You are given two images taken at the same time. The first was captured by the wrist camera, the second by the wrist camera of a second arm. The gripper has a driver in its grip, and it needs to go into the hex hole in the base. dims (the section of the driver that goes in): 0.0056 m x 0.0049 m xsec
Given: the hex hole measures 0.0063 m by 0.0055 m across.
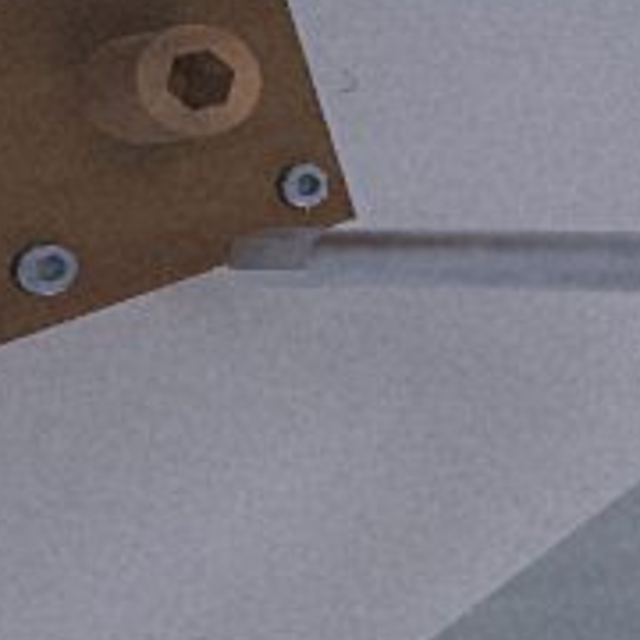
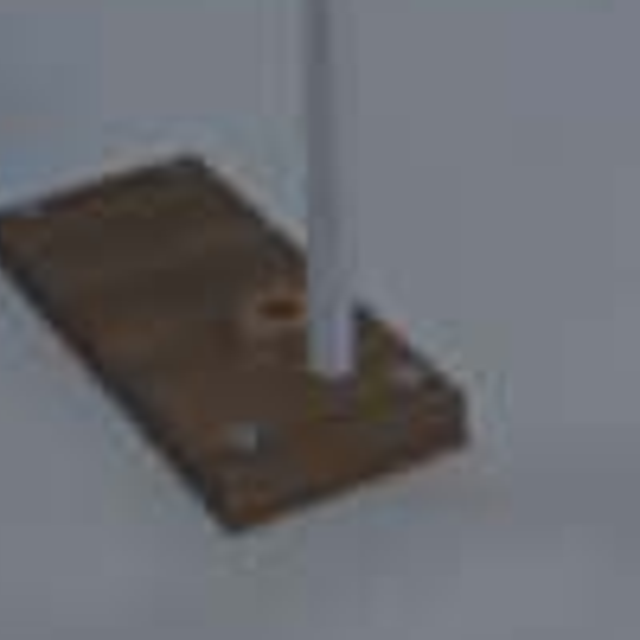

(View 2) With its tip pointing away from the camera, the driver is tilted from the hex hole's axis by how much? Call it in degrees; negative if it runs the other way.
5

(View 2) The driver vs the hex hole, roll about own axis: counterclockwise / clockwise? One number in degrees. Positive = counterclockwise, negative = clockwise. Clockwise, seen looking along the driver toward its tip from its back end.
2

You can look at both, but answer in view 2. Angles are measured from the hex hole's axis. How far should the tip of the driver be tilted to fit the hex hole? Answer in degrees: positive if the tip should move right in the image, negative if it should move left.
+4°

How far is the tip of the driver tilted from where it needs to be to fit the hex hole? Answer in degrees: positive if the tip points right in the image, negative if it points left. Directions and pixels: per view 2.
-4°

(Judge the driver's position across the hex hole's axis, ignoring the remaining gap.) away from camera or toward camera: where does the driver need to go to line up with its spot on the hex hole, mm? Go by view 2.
away from camera, 16.7 mm
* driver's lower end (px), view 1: [254, 257]
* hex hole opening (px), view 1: [200, 79]
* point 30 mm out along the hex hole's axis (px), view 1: [436, 40]
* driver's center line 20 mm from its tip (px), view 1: [419, 259]
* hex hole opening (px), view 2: [278, 310]
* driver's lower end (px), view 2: [332, 365]
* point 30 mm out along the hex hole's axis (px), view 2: [257, 101]
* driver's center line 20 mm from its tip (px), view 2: [331, 230]
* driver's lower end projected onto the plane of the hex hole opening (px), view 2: [332, 375]
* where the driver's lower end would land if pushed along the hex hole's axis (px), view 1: [243, 258]
